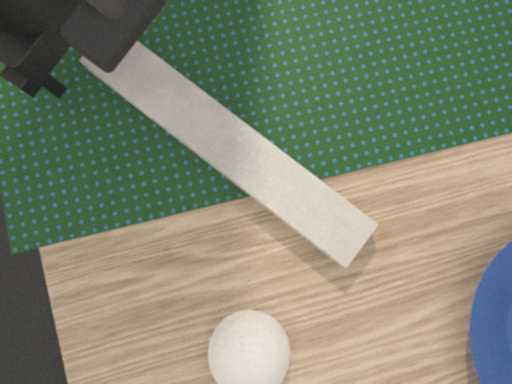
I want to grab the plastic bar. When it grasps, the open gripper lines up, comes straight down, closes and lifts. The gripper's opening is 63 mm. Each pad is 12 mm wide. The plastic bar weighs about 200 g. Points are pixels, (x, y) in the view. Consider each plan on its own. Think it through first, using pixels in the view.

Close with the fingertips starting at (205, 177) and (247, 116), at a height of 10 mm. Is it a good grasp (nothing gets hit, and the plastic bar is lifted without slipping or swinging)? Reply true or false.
Way in: clear.
The fingers overlap it by 9 mm from their tips.
Width at the pads: 43 mm
Once gripped, the pads press on it about 5° from head-on.
Weight: about 200 g
Center of mass: (225, 143), 3 mm horizontally from the middle of where it's gripped
The pads can hold that.
Answer: true

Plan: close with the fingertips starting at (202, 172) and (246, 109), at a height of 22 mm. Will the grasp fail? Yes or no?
Way in: clear.
Between the pads: nothing. They close 3 mm short of it.
Answer: Yes
